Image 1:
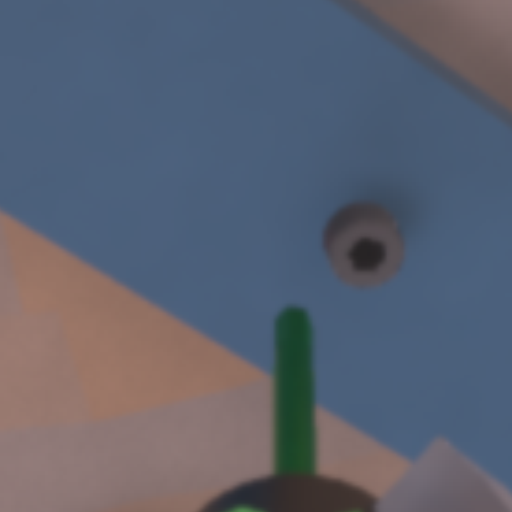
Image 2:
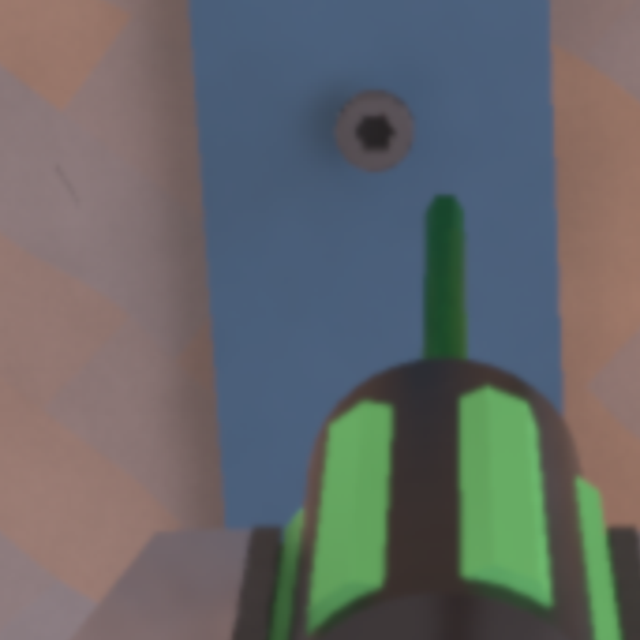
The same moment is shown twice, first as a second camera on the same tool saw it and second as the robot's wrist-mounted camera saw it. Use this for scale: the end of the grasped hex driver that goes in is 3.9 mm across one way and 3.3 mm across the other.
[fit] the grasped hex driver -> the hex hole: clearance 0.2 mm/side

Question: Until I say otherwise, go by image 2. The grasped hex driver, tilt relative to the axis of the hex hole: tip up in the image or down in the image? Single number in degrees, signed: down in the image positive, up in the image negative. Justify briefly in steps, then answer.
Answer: Tip at (445, 210)
50 mm back along its center line: (444, 423)
If it were straight, that would be at (449, 310)
The difference has a component of 116.2 px down in the image
At about 12.59 px/mm, that's 116.2 / 12.59 = 9.2 mm
Its tail end leans asin(9.2 / 50) = 11° that way, so its tip points up in the image
So: -11
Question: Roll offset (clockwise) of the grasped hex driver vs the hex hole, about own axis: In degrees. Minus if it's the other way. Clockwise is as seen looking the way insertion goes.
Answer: 3
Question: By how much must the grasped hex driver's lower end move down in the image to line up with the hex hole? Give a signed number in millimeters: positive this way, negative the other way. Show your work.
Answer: Tip at (445, 210), hex hole at (374, 133)
Gap along the axis ≈ 11.1 mm
Pushed straight in, it lands at (444, 193)
Its miss has a component of 60.2 px down in the image
Scale that way ≈ 9.62 px/mm
Offset = 60.2 / 9.62 = 6.3 mm
So: -6.3
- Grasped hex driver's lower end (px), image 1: (293, 321)
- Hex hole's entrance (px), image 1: (367, 255)
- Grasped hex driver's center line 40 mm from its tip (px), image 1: (294, 485)
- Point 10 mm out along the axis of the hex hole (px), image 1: (384, 297)
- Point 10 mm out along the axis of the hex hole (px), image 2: (372, 145)
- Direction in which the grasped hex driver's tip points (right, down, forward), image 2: [0.00, -0.39, 0.92]
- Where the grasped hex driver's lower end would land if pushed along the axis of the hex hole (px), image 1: (278, 273)
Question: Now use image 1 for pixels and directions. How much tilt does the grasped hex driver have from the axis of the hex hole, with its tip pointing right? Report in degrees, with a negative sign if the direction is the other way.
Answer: 5
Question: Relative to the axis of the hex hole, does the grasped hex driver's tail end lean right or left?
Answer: Left
